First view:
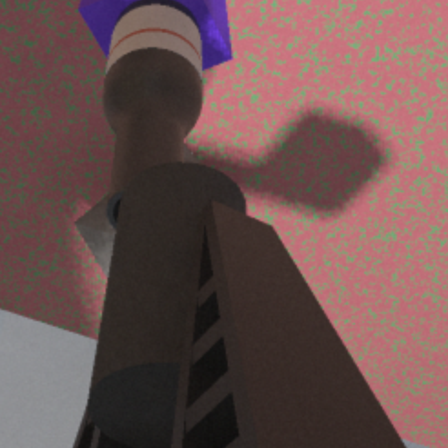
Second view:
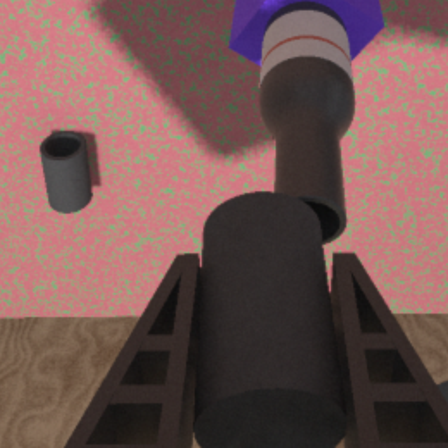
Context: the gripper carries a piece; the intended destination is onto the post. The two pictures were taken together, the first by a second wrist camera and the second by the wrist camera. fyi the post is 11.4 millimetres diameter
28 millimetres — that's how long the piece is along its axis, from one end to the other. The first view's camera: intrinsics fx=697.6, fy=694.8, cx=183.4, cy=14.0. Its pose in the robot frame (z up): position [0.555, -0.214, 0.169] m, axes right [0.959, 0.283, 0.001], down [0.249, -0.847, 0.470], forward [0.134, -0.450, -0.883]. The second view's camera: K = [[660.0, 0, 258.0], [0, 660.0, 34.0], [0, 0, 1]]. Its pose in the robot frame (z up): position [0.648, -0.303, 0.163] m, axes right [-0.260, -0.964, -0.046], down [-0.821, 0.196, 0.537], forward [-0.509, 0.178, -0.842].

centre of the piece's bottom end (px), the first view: (183, 206)
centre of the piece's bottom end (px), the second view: (261, 231)
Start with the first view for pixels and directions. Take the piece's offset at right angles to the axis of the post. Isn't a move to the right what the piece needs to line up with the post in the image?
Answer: No
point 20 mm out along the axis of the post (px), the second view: (312, 343)
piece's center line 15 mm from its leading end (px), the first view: (177, 301)
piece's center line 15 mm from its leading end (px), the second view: (265, 323)
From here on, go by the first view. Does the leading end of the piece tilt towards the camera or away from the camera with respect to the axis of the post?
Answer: towards
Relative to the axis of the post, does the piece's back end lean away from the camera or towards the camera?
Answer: away
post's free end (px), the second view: (309, 223)
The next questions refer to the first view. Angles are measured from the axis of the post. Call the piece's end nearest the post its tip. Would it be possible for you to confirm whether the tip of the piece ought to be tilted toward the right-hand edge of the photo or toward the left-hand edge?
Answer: It ought to be tilted toward the left-hand edge.
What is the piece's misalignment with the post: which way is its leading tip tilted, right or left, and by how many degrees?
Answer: Right, 2.6 degrees
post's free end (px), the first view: (144, 213)
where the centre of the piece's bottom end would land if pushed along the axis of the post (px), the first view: (183, 187)
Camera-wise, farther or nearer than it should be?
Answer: Nearer
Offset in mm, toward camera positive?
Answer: 5.3 mm
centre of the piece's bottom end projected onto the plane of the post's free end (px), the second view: (262, 211)
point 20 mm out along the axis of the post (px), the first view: (136, 333)
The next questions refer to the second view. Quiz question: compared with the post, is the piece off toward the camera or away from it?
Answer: Toward it
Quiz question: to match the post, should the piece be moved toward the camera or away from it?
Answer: Away from it
